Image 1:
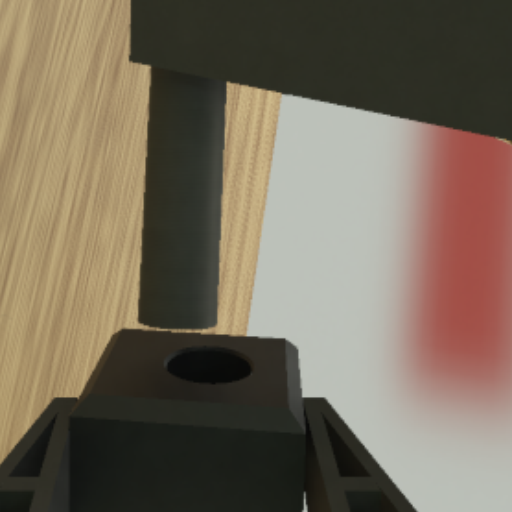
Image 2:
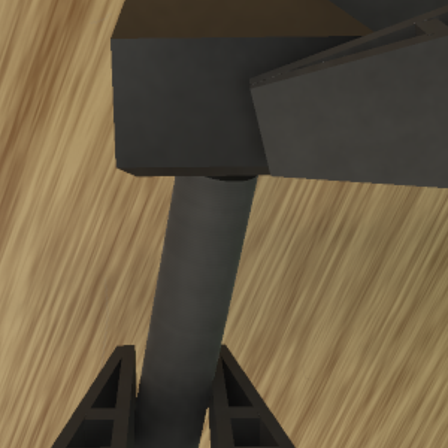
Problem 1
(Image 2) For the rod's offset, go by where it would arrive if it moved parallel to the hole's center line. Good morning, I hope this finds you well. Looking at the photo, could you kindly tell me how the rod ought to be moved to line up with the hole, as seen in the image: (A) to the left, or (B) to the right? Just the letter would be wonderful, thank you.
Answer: B
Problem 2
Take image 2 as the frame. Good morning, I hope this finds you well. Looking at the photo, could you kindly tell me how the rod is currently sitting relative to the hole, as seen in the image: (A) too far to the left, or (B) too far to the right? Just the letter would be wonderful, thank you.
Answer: A
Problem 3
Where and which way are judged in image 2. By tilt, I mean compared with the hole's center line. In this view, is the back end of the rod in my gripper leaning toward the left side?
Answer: Yes
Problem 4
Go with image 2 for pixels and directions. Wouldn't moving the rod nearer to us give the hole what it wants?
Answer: Yes
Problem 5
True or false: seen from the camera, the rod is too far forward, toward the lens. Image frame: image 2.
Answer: False
